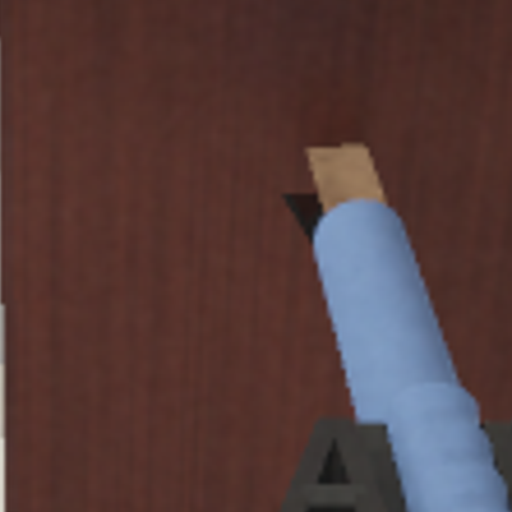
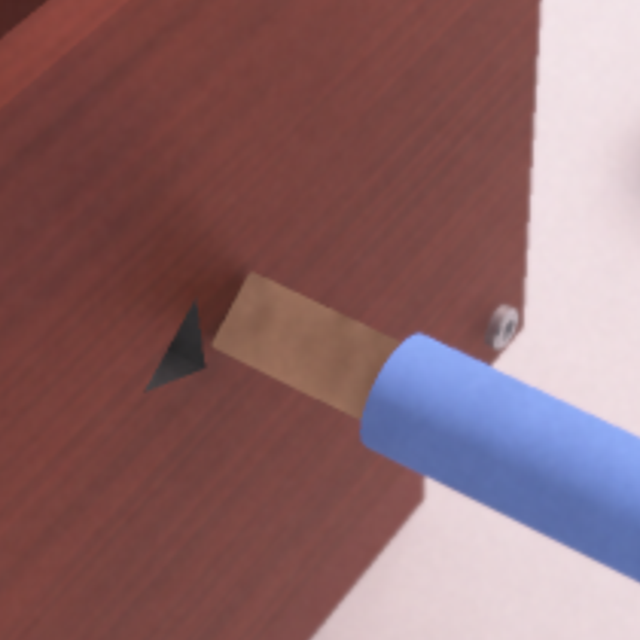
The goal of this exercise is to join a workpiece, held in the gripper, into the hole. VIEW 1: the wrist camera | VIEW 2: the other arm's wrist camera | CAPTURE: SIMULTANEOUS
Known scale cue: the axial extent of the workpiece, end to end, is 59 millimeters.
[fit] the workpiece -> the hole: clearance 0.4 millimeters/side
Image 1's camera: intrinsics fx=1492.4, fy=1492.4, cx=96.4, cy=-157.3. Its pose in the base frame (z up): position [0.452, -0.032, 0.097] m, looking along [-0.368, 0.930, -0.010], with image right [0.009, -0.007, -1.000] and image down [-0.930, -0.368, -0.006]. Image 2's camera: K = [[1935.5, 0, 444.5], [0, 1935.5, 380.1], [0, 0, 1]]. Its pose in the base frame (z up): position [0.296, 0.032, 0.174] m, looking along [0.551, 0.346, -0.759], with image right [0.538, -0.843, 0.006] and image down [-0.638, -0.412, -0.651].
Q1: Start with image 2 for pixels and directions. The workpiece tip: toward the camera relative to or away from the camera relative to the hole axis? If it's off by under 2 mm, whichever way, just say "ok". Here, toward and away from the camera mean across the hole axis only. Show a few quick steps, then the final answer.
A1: Image 2: leading end at (238, 314), hole at (182, 353)
Image 1: leading end at (335, 160), hole at (315, 210)
Let g be the gap along the axis, d the offset away from image 2's camera, and s the offset downward in image 2
s ≈ -4.2 mm
In image 2 it looks 2.3 mm out along the axis: 0.89 g + 0.46 d + 0.01 s = 2.3
In image 1 it looks 3.1 mm across the axis (right is positive): 0.94 d + 0.33 s = 3.1
Solving: g = 0.2 mm, d = 4.8 mm
Answer: Away

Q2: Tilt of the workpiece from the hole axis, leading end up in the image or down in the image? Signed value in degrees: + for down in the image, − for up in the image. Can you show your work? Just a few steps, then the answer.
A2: Leading end at (238, 314)
30 mm back along its center line: (606, 493)
If it were straight, that would be at (603, 495)
The difference has a component of 3.8 px up in the image
At about 15.04 px/mm, that's 3.8 / 15.04 = 0.3 mm
Its tail end leans asin(0.3 / 30) = 1° that way, so its leading end points down in the image
Answer: 1

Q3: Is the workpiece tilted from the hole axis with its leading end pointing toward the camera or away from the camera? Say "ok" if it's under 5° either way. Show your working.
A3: If it were straight, the workpiece would be seen about 63° from end-on
It's seen about 65° from end-on
Its tail end leans 65 - 63 = 2° away from the camera, so its leading end points toward the camera
Answer: ok

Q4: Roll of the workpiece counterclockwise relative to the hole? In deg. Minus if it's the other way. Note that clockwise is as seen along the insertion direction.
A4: 1
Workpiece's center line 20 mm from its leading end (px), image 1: (373, 286)
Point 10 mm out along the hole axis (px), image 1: (330, 273)
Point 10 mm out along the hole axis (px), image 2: (299, 413)
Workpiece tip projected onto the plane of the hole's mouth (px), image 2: (236, 313)
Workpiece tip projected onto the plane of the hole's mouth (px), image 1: (334, 159)

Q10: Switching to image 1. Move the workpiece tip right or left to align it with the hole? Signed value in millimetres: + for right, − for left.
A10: -3.2
